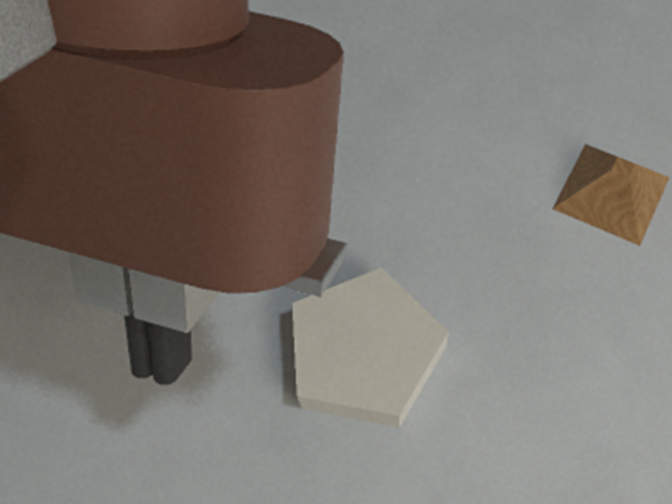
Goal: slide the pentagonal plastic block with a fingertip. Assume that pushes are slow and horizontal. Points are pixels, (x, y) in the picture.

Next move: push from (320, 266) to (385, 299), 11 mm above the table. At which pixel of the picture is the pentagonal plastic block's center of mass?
(364, 348)

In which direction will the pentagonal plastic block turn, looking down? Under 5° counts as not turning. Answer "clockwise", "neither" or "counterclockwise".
clockwise
